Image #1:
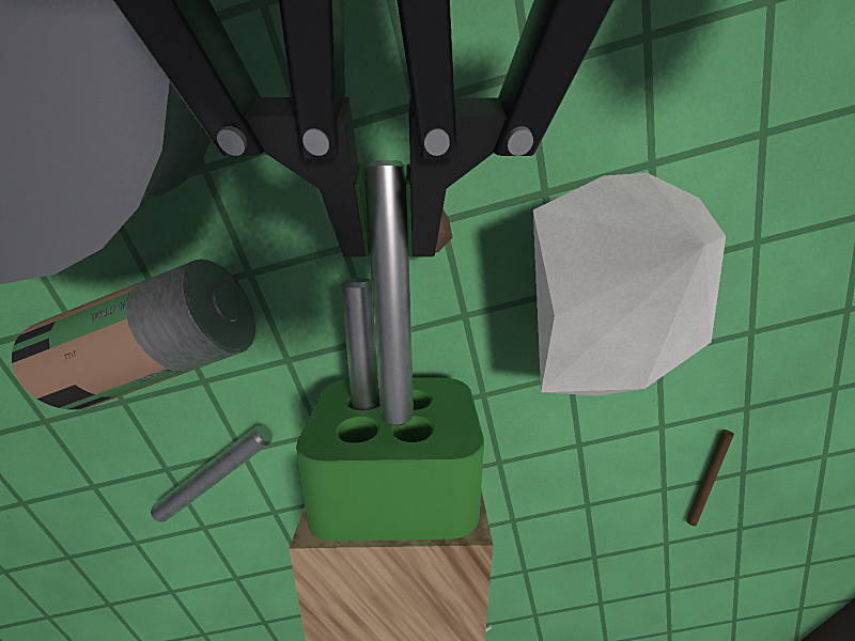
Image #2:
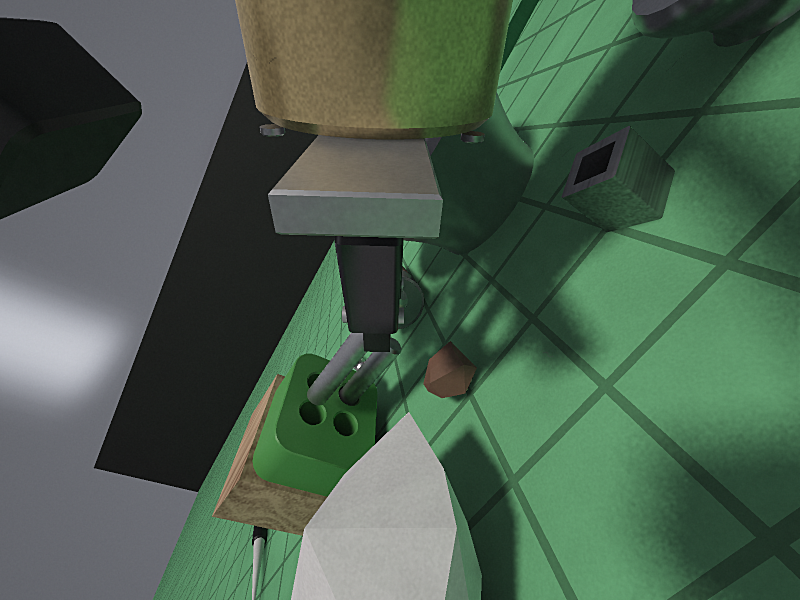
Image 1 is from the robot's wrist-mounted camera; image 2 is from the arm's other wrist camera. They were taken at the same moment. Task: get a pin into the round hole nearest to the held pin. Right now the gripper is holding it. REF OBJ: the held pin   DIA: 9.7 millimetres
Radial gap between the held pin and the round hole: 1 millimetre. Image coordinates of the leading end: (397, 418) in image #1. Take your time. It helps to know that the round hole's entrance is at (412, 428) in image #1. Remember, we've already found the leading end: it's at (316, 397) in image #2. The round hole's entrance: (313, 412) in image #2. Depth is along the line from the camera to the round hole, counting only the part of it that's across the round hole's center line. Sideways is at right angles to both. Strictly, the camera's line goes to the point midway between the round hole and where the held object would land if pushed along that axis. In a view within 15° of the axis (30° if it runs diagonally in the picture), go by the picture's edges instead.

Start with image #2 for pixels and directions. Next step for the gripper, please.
Shift the pin 3.1 mm right and 3.6 mm toward the camera. Then guide it straight in.
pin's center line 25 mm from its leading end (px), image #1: (393, 339)
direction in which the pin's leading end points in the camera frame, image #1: [0.01, 0.94, 0.34]
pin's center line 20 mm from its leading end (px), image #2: (335, 372)
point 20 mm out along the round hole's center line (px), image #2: (332, 388)
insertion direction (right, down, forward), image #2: [-0.54, 0.66, 0.52]
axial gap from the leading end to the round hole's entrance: 4.6 mm
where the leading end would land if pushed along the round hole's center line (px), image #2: (311, 402)
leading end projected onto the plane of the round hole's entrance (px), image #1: (397, 431)
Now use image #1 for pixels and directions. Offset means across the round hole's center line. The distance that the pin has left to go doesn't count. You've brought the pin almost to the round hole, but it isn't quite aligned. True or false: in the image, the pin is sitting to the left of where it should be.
True
